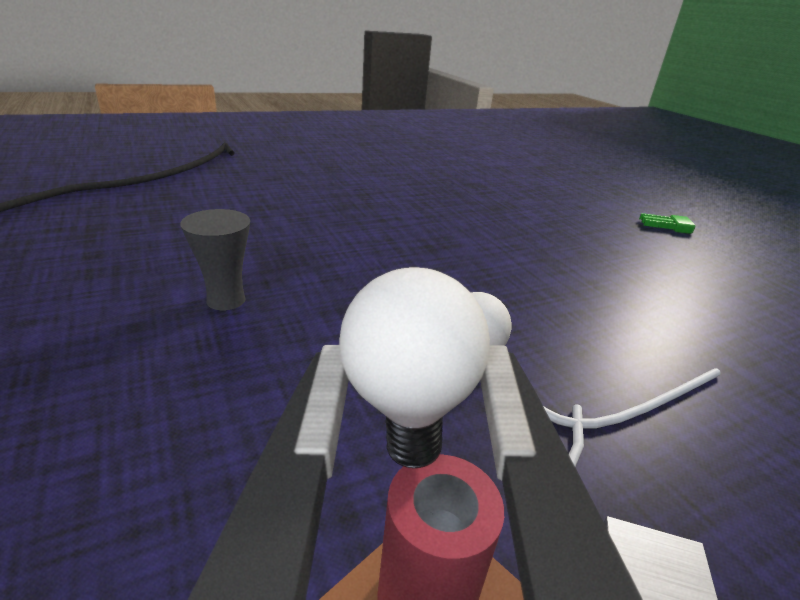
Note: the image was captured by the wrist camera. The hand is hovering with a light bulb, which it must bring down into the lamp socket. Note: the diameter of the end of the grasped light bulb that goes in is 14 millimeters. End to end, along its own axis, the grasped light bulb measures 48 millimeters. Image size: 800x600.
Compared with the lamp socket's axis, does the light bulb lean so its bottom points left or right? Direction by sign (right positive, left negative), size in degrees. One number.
+5.6

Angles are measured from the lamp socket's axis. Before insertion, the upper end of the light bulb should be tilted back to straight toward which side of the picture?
Right

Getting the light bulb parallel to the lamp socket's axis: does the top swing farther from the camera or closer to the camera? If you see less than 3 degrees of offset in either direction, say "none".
none

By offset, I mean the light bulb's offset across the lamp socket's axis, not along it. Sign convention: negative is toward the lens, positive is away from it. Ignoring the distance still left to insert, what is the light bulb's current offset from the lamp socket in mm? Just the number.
10.6
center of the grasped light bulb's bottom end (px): [414, 447]
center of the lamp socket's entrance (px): [445, 501]
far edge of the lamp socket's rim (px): [449, 474]
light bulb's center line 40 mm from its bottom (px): [414, 312]
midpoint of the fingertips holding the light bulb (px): [414, 357]
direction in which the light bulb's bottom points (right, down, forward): [0.02, 0.86, 0.52]
